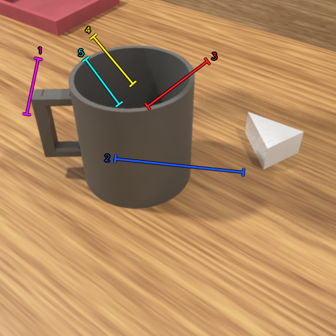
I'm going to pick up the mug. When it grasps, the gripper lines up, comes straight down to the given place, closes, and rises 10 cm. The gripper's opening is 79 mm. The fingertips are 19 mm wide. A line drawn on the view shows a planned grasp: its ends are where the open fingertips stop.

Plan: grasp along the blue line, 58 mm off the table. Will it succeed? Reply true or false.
false
